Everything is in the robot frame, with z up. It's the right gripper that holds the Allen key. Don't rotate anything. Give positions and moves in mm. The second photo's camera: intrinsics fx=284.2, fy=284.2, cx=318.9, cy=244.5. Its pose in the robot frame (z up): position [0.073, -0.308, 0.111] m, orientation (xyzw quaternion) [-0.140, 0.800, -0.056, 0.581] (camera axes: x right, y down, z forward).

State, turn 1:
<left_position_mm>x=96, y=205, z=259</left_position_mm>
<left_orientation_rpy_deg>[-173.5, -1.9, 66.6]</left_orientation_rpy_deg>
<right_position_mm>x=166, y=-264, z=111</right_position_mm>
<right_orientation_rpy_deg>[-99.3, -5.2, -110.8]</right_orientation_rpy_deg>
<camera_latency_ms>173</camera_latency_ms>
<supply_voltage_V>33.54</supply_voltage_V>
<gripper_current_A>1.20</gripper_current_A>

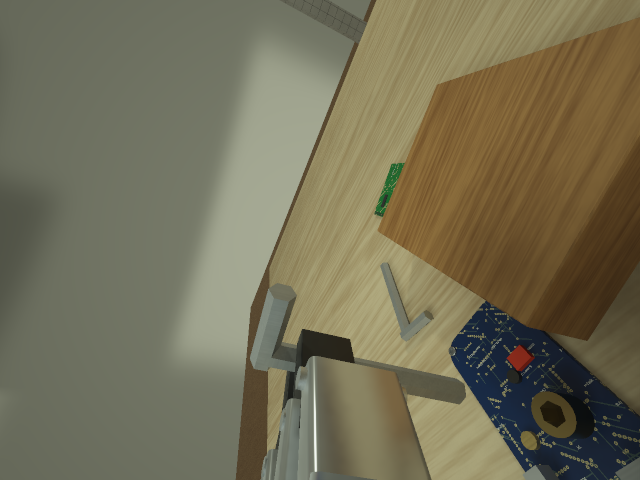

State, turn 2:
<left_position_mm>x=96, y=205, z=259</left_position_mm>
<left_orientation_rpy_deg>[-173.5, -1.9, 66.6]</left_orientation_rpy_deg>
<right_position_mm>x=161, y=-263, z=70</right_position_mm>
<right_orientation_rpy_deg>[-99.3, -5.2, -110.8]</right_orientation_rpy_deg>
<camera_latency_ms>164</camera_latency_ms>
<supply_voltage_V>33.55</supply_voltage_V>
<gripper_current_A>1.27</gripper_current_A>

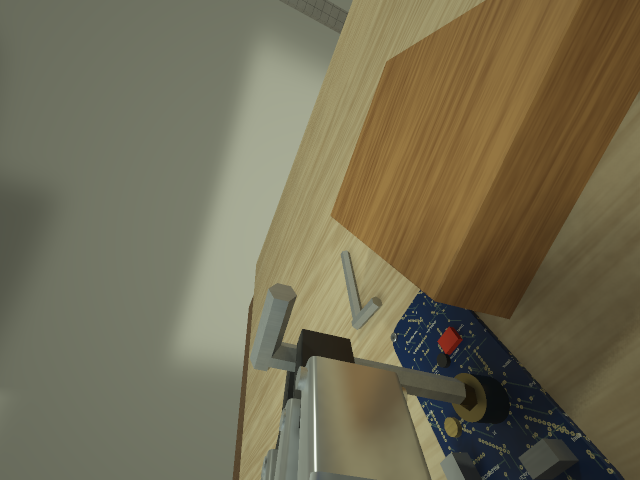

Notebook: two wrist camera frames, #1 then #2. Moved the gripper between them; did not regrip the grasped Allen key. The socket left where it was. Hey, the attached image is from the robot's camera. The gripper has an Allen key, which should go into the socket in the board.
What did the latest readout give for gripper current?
1.27 A

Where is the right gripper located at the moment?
x=161, y=-263, z=70

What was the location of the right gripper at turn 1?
x=166, y=-264, z=111

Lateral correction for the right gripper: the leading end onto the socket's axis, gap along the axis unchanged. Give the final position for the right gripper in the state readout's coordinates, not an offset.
x=160, y=-262, z=70
